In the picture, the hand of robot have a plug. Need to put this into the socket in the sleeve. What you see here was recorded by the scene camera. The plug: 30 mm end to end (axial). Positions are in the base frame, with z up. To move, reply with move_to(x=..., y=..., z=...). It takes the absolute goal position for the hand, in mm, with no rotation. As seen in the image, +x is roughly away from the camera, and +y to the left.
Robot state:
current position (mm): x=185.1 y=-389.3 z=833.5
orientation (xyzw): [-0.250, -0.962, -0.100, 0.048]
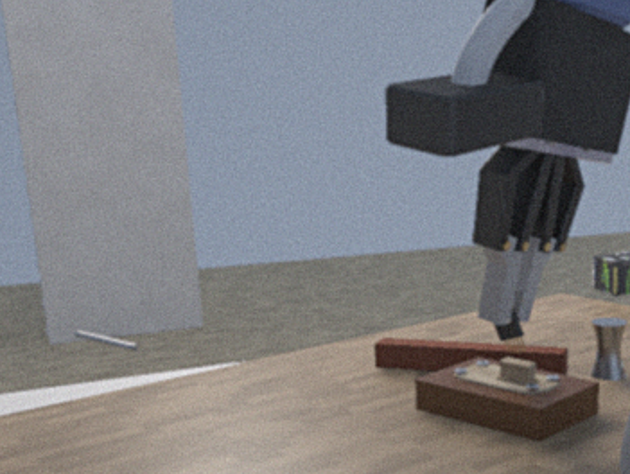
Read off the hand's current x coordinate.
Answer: 185.1 mm
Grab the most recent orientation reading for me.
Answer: [-0.250, -0.962, -0.100, 0.048]
